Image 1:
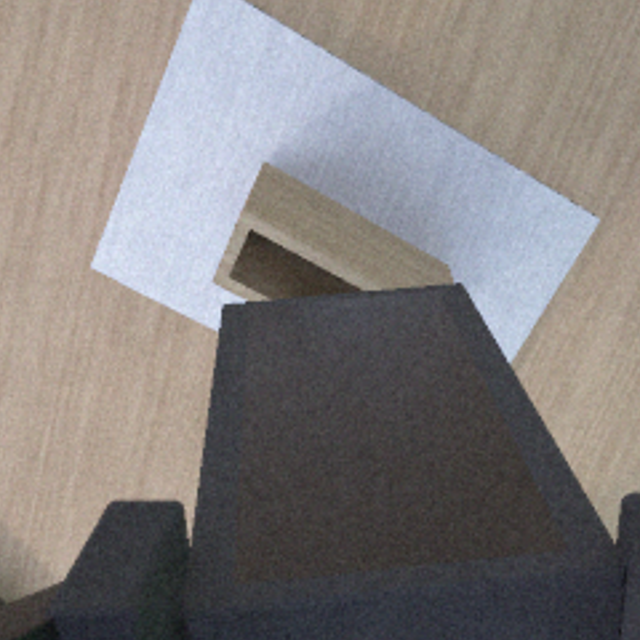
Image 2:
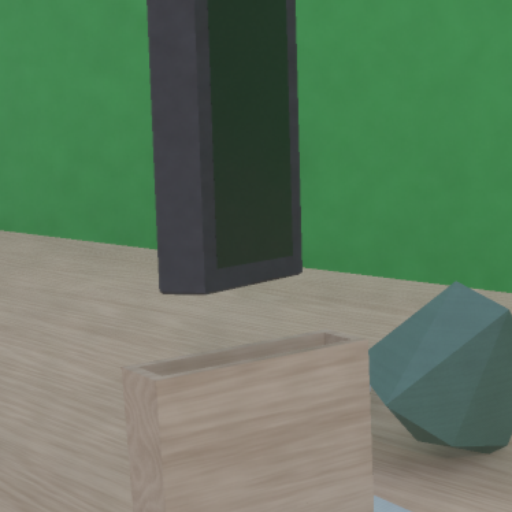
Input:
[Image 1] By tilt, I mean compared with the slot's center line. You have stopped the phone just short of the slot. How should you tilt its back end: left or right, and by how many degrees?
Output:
Left, 3.9°
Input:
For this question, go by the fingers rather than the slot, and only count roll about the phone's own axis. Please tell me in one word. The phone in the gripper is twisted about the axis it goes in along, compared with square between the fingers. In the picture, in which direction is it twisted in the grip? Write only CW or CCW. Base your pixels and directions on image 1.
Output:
CCW
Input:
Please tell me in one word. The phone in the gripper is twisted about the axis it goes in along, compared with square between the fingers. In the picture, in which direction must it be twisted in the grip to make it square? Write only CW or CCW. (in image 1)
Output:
CW
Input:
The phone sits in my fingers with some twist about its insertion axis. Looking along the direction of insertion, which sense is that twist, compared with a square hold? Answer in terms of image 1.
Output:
Counterclockwise
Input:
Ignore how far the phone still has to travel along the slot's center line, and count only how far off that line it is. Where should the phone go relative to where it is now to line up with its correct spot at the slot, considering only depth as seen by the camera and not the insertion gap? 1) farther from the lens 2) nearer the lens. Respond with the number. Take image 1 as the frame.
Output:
1
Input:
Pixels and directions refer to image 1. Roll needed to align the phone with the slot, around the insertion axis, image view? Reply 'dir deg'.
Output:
cw 32.4
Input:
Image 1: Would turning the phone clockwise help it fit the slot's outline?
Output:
Yes.
